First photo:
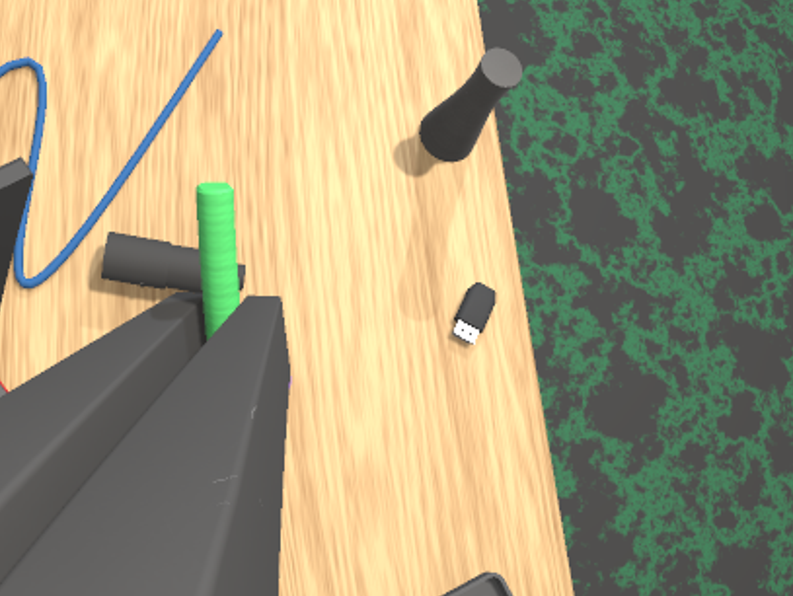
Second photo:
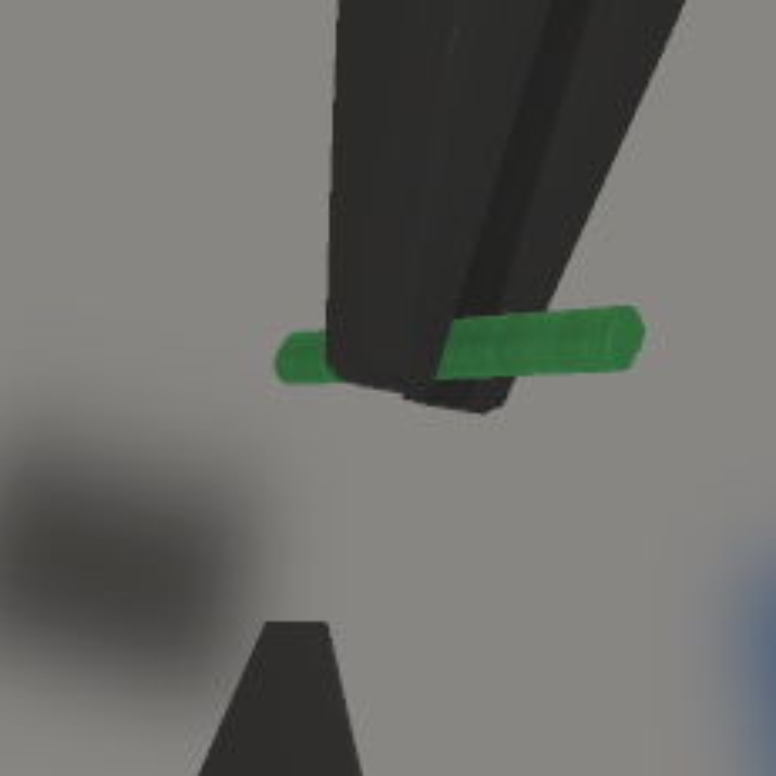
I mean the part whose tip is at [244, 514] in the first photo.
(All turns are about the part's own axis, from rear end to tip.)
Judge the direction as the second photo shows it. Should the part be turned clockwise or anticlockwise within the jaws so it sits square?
anticlockwise

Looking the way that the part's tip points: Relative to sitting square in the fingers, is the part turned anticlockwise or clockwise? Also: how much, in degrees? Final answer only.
28.4 degrees anticlockwise

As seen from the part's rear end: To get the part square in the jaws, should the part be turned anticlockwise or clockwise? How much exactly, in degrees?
28.4 degrees clockwise

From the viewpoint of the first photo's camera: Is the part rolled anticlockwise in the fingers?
yes

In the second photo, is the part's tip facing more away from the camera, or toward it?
toward
